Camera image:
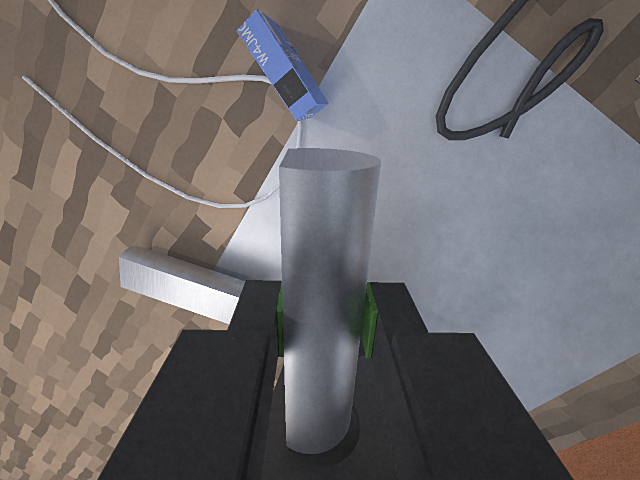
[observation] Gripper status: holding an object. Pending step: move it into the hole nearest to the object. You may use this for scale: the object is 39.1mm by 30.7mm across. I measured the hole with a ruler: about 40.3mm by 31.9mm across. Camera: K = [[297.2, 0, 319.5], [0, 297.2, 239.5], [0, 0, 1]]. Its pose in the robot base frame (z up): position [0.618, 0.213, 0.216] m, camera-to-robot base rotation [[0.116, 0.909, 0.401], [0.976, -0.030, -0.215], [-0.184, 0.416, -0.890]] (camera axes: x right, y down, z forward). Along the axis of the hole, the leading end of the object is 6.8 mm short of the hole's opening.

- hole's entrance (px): (320, 422)
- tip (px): (311, 411)
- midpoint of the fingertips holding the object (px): (324, 303)
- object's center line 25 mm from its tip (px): (312, 376)
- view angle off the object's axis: 35 degrees
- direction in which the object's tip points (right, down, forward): [-0.03, 0.90, 0.43]
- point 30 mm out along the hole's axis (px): (322, 380)
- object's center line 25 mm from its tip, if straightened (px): (312, 376)
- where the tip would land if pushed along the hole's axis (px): (311, 420)

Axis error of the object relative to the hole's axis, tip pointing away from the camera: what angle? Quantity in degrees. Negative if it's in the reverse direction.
0

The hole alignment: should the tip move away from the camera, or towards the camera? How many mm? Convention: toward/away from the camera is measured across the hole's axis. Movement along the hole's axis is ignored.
0.7 mm towards

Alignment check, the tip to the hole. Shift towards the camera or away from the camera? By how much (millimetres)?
0.7 mm towards

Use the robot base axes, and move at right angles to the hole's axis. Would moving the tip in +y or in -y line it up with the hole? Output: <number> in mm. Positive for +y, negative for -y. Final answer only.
4.7

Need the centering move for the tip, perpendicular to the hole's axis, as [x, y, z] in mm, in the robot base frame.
[0.7, 4.7, 0.0]

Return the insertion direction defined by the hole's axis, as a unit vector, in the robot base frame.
[0.99, -0.15, 0.00]

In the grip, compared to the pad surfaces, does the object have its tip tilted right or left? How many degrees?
0 degrees

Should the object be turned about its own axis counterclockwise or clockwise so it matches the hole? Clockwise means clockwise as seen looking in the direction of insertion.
clockwise

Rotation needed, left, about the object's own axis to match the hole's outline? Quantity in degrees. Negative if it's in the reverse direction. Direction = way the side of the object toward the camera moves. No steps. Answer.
12
